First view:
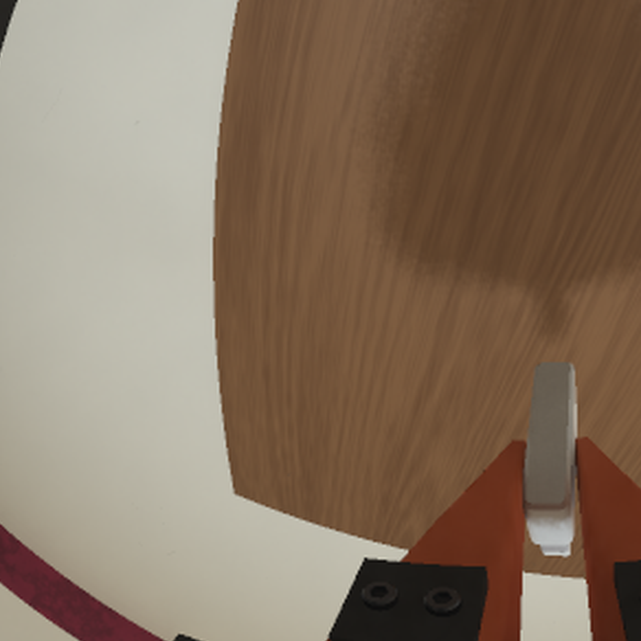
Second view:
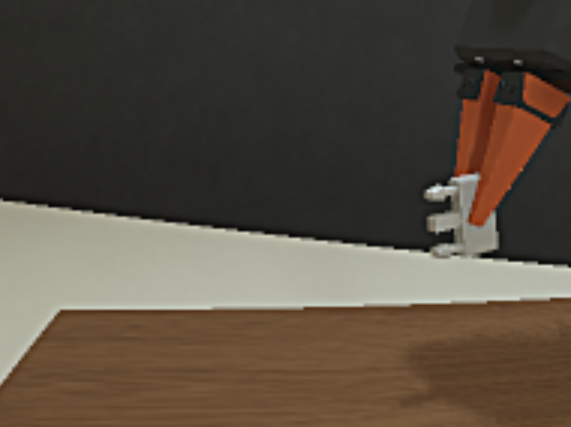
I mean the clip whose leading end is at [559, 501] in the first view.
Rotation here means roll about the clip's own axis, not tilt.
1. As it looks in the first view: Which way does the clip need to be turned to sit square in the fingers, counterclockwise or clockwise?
counterclockwise
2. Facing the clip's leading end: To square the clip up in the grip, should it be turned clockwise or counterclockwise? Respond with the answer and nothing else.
clockwise
